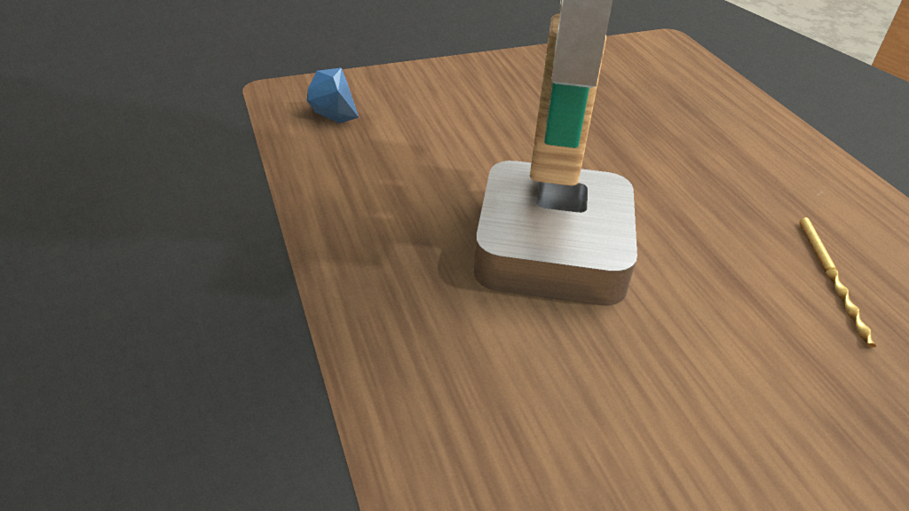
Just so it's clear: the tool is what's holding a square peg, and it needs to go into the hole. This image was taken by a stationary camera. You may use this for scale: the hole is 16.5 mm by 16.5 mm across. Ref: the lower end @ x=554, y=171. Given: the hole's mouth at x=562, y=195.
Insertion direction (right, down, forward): [-0.04, 0.75, 0.66]
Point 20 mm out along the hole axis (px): x=571, y=143

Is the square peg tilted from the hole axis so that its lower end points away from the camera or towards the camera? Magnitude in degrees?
1 deg towards

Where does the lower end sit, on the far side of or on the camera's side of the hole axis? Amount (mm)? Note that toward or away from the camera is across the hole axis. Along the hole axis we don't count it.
5.9 mm to the far side

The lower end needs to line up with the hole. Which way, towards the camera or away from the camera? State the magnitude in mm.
5.9 mm towards
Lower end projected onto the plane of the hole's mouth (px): x=552, y=183
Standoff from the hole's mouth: 4.9 mm
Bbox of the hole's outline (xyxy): [535, 178, 587, 213]
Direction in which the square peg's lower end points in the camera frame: [-0.04, 0.76, 0.65]
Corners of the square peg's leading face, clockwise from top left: x=534, y=157, x=576, y=162, x=575, y=186, x=531, y=180
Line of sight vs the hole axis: 54 deg
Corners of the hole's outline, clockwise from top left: x=539, y=178, x=587, y=184, x=587, y=213, x=535, y=207

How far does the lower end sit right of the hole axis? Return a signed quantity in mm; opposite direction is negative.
-3.9

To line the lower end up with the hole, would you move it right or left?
Right
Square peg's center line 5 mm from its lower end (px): x=556, y=158
